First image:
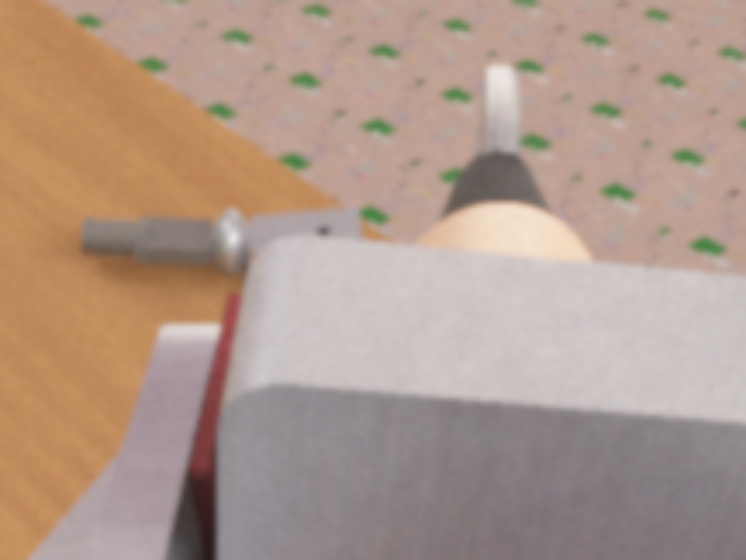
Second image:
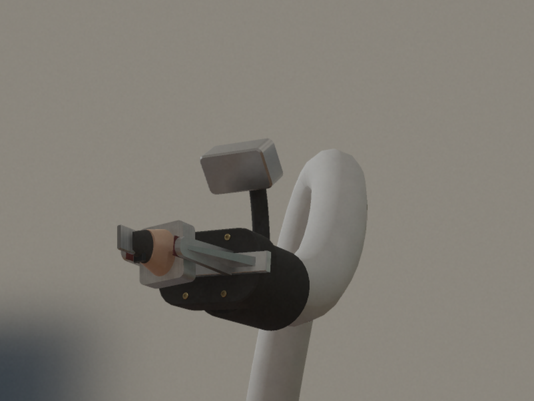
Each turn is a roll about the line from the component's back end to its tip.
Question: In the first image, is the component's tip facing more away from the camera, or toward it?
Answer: Away

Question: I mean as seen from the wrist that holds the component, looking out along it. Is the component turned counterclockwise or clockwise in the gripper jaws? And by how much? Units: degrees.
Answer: Clockwise, 7°
